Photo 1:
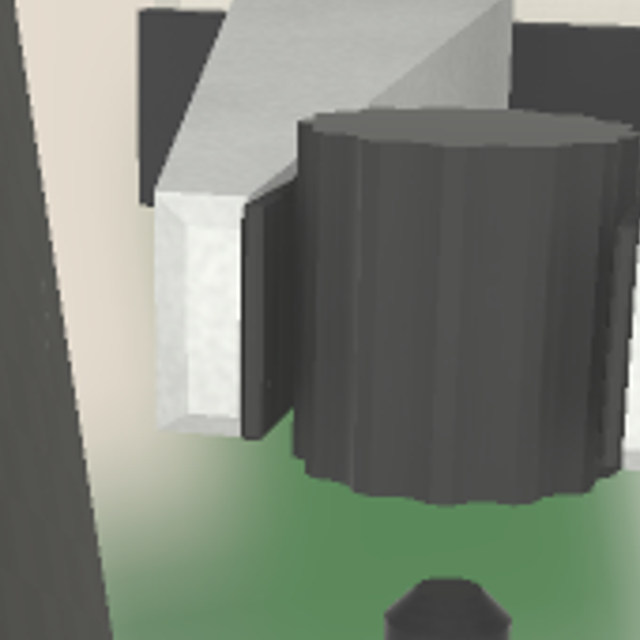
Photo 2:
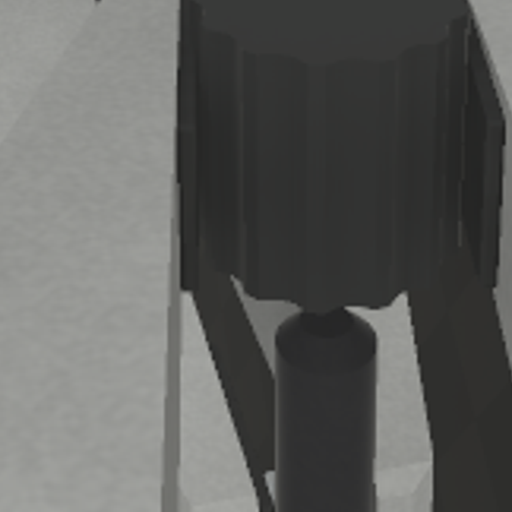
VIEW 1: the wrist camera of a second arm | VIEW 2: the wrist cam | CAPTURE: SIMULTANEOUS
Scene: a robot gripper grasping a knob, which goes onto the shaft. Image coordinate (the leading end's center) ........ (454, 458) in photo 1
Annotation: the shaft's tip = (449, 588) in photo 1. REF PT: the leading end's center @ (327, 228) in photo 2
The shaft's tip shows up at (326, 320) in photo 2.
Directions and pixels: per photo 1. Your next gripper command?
It's lined up and straight, so push it straight on.
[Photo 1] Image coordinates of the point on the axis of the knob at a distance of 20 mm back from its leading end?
(469, 133)
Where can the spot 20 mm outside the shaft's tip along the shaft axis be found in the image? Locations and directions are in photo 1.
(462, 278)
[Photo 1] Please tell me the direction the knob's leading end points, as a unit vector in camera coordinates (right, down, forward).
[-0.02, 0.94, 0.34]
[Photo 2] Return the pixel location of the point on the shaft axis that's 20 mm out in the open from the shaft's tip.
(328, 101)
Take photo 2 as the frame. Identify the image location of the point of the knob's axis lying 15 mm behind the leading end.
(328, 59)
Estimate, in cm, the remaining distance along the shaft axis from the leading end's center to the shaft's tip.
0.87 cm
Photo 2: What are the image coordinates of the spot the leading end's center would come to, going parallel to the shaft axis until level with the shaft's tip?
(326, 320)
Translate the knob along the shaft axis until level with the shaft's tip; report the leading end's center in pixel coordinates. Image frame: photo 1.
(449, 588)
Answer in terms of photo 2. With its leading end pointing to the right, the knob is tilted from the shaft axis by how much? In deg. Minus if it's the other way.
0
